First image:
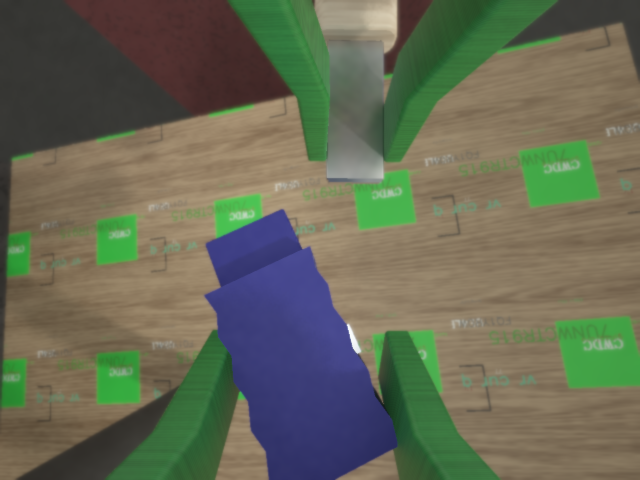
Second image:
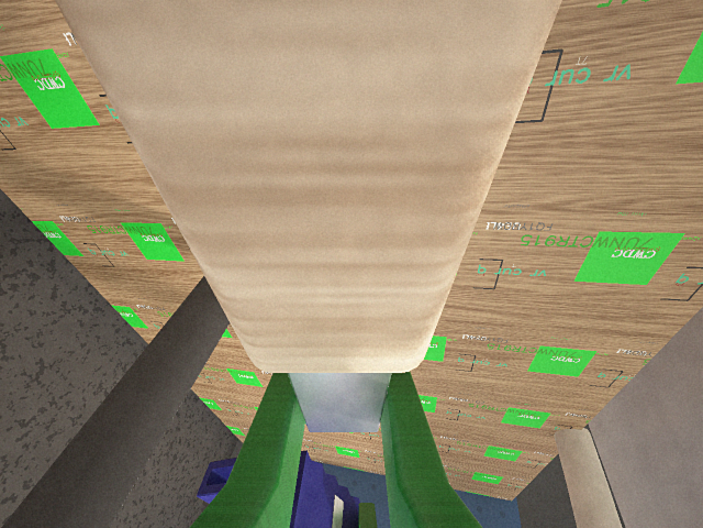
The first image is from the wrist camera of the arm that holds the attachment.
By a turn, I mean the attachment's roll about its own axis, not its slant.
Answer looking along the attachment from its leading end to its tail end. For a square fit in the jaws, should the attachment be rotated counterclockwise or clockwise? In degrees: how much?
3.1° counterclockwise
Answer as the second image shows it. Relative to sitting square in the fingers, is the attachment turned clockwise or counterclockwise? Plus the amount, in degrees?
3.1° clockwise
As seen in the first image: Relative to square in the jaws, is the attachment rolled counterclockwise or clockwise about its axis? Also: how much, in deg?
3.1° counterclockwise
